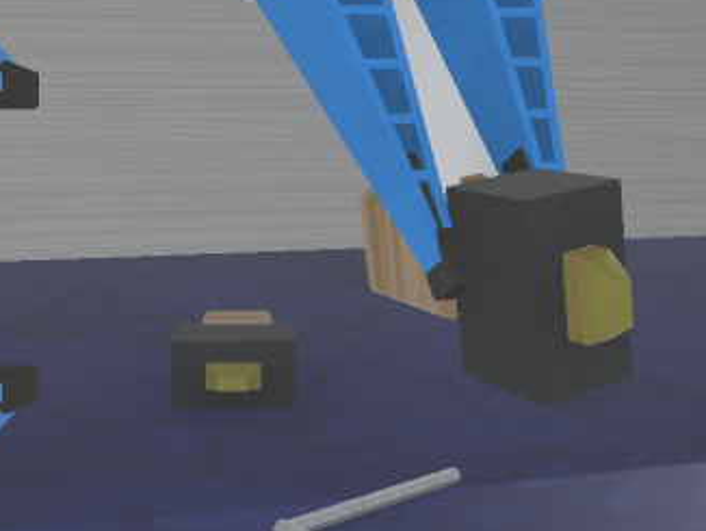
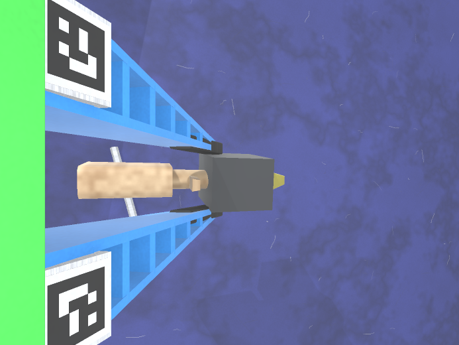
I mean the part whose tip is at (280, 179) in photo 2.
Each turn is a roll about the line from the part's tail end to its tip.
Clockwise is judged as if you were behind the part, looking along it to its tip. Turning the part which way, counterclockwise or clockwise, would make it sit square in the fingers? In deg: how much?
counterclockwise, 7 degrees
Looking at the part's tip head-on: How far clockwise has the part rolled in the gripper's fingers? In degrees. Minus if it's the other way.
-7
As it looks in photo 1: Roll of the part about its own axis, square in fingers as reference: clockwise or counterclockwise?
counterclockwise
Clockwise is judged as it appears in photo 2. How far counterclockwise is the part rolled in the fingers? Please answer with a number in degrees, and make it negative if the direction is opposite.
-7
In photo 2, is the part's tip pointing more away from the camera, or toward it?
away
